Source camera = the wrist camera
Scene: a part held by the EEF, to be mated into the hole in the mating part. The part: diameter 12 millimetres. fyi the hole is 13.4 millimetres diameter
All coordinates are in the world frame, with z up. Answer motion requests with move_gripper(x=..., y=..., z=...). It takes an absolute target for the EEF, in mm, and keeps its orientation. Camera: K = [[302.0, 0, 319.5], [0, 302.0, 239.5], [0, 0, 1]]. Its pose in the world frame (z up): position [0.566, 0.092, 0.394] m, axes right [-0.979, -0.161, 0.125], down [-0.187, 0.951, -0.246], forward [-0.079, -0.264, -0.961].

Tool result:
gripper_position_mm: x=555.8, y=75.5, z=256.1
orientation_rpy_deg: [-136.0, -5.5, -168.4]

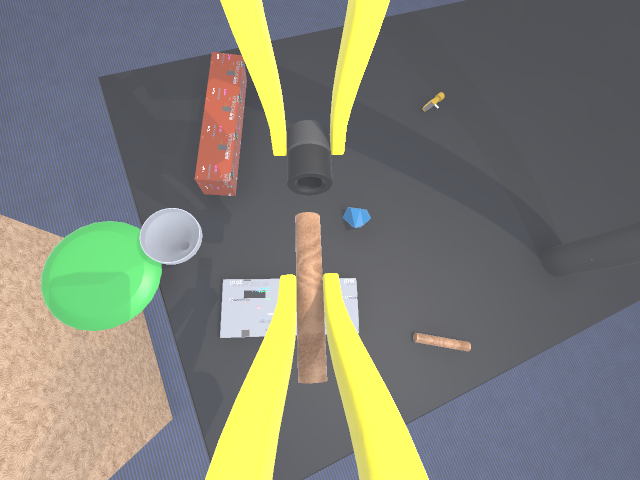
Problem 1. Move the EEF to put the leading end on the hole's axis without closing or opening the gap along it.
move_gripper(x=553.9, y=75.2, z=254.8)
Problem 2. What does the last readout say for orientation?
[-136.0, -5.5, -168.4]
